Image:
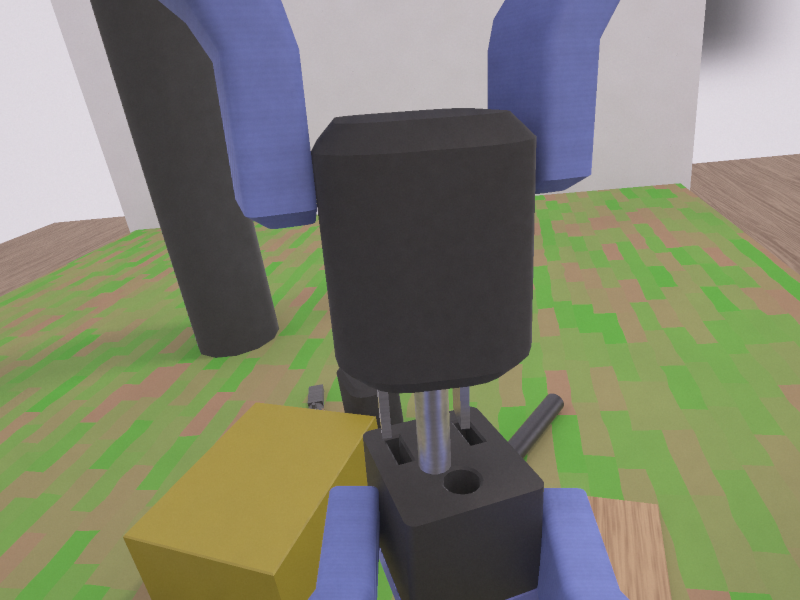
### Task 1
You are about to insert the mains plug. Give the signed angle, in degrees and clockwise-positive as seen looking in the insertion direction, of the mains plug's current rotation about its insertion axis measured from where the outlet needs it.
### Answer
+13°
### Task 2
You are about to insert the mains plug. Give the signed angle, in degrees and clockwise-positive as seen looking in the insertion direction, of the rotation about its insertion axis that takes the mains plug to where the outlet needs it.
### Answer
-13°
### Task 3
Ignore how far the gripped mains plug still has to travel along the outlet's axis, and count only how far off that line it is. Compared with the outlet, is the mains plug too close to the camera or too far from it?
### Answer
Too close
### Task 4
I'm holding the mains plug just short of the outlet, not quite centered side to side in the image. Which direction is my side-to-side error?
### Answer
Leftward.
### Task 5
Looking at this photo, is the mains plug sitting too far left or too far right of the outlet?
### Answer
It's sitting too far left.
